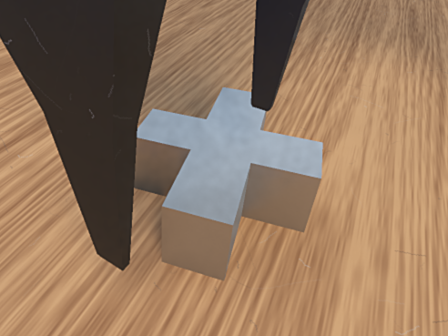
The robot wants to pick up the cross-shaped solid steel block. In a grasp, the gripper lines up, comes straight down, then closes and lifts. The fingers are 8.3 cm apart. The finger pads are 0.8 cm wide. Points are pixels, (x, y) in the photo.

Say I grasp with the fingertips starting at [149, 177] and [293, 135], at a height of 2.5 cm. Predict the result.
It's held firmly, and lifts cleanly.
